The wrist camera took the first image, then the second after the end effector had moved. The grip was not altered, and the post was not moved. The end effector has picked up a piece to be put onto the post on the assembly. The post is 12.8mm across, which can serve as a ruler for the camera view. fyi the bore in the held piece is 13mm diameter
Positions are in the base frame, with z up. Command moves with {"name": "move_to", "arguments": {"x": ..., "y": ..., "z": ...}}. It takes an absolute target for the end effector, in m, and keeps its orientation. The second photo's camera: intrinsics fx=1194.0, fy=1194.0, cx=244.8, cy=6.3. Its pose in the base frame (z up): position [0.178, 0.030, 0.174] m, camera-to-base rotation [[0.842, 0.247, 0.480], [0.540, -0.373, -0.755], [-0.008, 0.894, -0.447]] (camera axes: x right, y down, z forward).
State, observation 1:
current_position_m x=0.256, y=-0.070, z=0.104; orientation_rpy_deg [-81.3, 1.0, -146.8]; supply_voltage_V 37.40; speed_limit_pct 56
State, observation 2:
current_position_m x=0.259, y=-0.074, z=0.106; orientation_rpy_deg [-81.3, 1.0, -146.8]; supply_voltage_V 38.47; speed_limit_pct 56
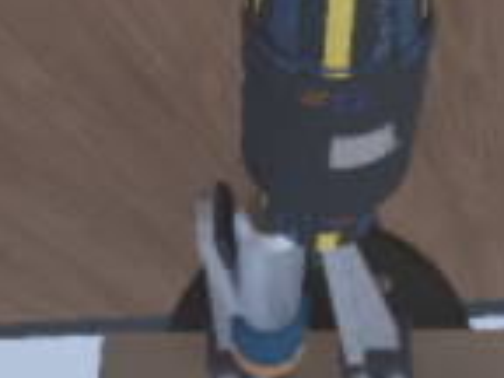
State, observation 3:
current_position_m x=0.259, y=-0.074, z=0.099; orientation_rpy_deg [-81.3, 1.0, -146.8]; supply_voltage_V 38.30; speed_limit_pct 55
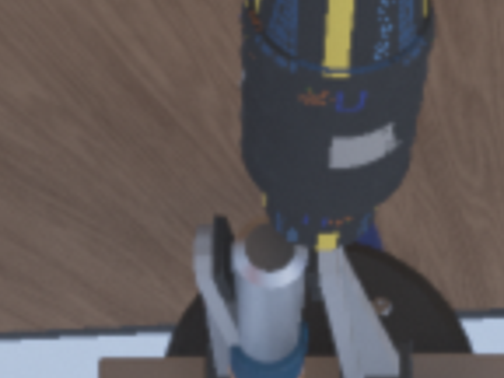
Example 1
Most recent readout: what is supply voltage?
38.30 V
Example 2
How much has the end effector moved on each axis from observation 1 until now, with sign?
x=0.003, y=-0.004, z=-0.005
